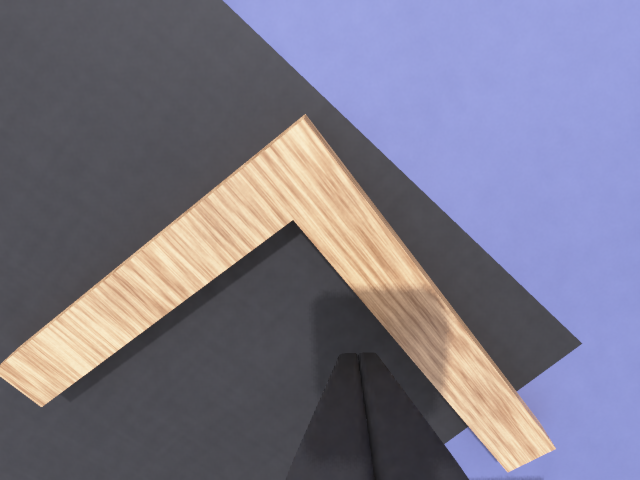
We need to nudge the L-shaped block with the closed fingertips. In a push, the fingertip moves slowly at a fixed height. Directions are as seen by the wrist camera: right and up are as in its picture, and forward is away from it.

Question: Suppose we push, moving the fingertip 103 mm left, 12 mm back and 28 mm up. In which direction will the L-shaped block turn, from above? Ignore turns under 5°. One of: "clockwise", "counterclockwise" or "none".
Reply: clockwise

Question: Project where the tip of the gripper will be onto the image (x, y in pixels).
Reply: (29, 283)

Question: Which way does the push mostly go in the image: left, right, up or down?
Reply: left

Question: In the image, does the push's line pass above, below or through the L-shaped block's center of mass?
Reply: Below it
